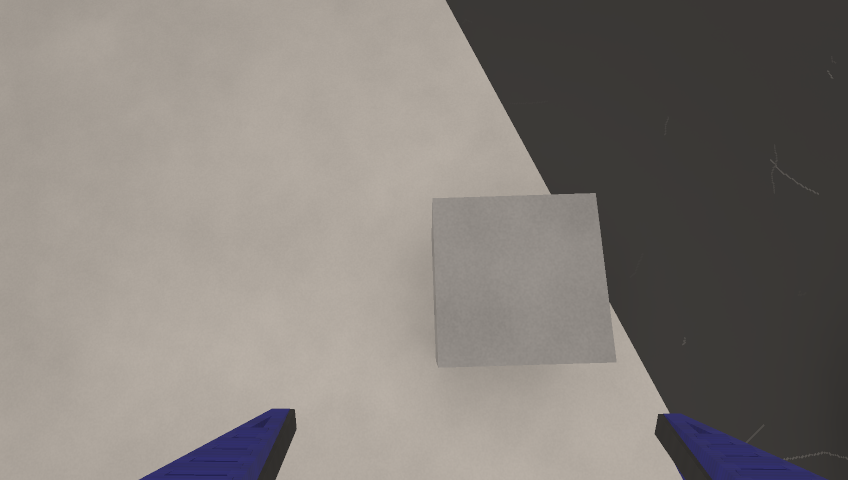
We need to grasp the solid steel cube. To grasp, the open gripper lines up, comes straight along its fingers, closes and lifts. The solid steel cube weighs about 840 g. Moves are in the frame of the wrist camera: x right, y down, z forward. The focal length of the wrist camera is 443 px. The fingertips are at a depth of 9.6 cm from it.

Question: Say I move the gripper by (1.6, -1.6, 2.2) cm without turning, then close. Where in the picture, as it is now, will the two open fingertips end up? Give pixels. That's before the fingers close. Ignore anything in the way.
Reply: (380, 327) and (674, 330)

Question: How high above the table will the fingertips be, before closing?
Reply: 5.0 cm

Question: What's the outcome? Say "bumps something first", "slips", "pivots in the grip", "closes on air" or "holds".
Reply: closes on air

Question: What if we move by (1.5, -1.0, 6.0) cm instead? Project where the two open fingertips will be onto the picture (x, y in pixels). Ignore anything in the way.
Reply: (386, 321) and (607, 324)

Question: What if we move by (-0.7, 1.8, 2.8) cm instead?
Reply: (301, 443) and (578, 447)

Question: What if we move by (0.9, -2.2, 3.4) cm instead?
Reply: (361, 298) and (627, 301)
